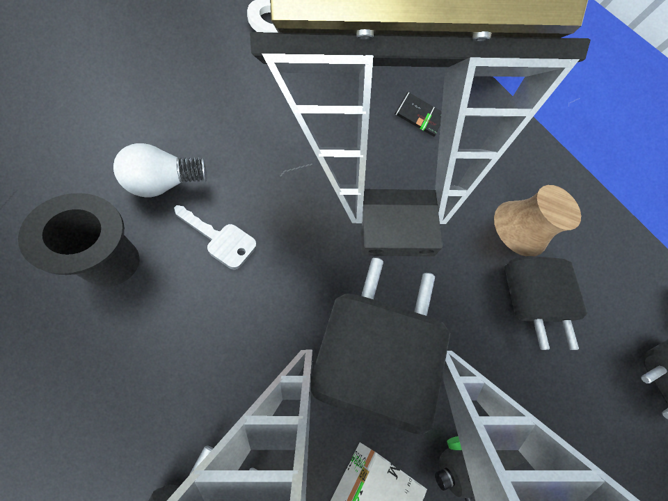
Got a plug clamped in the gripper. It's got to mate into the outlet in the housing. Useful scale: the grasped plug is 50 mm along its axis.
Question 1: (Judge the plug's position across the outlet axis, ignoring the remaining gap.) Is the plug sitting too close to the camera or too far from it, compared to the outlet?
Too close

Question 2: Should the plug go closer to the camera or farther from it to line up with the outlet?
Farther

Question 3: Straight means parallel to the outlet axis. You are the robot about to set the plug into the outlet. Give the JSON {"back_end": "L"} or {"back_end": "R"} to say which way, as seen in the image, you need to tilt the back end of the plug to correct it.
{"back_end": "R"}
